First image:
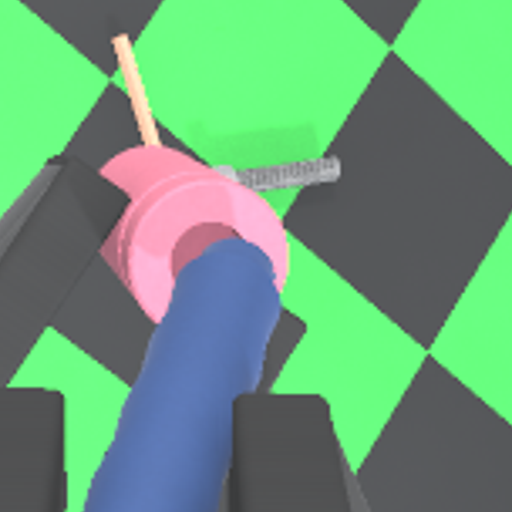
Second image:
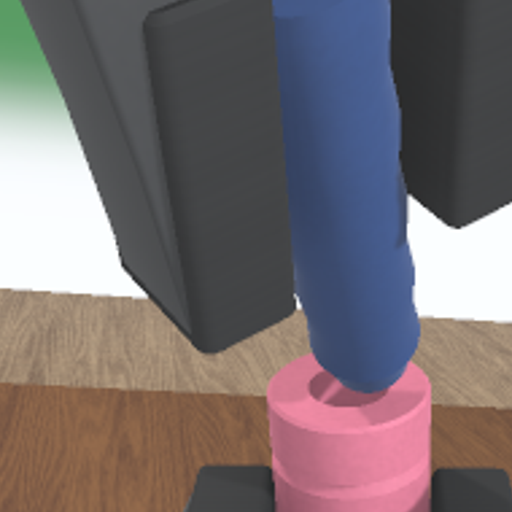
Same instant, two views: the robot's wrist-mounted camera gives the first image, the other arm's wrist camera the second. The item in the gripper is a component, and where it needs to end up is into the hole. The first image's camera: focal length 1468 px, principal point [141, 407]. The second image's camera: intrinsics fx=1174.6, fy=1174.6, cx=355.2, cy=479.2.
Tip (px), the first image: [236, 270]
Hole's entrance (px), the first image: [210, 262]
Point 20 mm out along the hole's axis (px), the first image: [253, 299]
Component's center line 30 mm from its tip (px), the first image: [168, 460]
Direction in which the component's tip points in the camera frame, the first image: [0.24, -0.60, 0.76]
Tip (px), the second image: [369, 359]
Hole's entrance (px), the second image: [348, 385]
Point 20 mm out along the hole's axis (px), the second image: [342, 195]
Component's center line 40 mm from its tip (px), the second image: [318, 81]
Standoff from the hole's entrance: 2.5 mm
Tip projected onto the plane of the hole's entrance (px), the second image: [369, 380]
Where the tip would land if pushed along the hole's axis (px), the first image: [231, 266]

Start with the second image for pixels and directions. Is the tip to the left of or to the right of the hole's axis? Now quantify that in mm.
Right, 2.1 mm

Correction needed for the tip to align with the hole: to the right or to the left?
Left

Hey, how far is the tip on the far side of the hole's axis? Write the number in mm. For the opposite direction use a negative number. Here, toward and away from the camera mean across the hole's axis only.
0.9

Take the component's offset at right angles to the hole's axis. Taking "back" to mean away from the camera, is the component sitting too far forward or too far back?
too far back

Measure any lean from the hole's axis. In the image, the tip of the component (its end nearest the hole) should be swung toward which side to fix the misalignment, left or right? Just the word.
left

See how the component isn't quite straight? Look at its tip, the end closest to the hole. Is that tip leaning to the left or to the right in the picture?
Right

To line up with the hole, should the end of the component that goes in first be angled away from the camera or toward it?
toward

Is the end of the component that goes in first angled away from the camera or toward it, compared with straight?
away

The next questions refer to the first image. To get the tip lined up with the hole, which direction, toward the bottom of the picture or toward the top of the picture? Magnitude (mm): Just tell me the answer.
Up, 0.5 mm

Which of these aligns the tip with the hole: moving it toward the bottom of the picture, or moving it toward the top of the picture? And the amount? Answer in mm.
Up, 0.5 mm
